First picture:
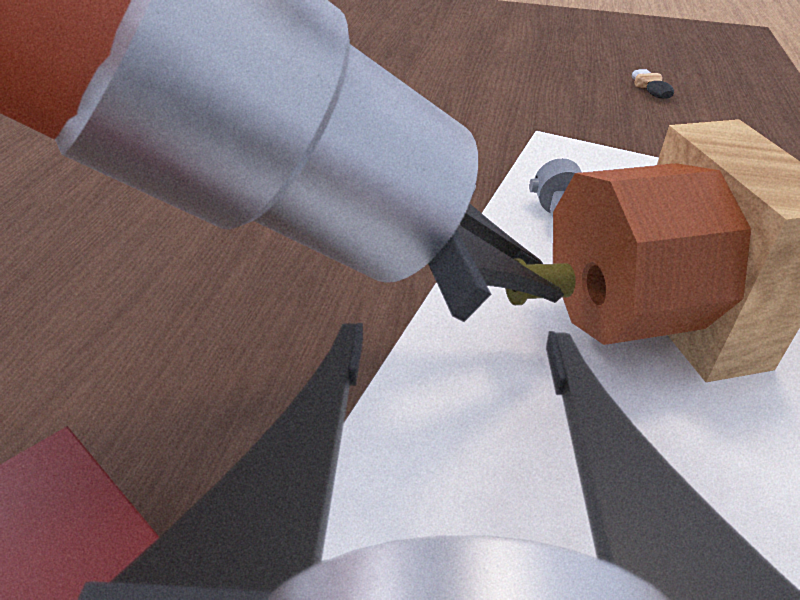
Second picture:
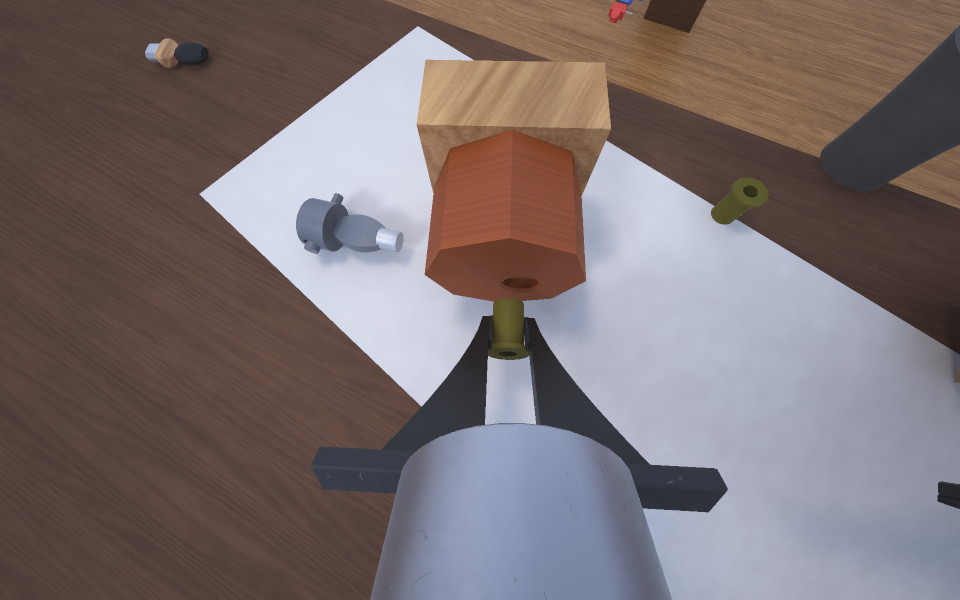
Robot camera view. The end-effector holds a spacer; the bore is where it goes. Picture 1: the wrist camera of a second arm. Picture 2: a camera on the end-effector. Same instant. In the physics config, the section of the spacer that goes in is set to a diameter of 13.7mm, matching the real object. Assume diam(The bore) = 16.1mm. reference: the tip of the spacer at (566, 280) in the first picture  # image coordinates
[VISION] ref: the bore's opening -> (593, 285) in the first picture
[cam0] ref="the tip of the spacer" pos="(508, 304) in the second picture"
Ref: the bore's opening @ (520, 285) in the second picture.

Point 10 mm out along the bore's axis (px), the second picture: (520, 306)
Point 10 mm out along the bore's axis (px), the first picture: (570, 288)
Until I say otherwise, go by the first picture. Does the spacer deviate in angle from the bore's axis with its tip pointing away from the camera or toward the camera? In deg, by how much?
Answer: Away, 4°
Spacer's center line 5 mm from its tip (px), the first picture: (555, 280)
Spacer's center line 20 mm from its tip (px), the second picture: (507, 347)
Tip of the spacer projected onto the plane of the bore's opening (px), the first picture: (587, 277)
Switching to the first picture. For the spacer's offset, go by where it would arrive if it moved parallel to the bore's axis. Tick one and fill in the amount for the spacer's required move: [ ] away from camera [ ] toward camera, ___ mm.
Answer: Toward camera, 4 mm
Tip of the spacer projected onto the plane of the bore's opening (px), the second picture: (508, 284)
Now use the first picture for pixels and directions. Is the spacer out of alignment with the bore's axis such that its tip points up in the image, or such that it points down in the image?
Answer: Down
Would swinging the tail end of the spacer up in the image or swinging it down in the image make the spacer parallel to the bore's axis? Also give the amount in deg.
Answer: Down, 5°
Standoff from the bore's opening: 0.009 m
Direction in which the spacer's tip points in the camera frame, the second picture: [0.05, -0.90, 0.42]
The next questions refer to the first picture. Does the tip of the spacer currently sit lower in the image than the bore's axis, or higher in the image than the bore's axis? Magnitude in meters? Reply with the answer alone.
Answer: Higher, 0.004 m
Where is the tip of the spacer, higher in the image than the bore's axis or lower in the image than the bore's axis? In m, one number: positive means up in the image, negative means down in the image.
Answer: 0.004
